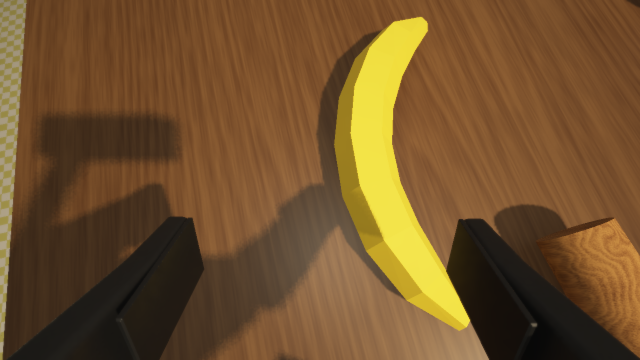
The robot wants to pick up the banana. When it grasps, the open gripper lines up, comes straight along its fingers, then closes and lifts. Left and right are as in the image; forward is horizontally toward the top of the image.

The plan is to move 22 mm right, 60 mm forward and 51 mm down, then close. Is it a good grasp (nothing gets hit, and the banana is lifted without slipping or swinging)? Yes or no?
Yes

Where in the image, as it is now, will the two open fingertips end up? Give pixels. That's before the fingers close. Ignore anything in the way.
(292, 141) and (440, 141)

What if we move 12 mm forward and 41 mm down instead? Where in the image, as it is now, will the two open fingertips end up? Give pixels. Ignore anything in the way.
(237, 226) and (411, 227)

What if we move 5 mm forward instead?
(202, 229) and (450, 230)
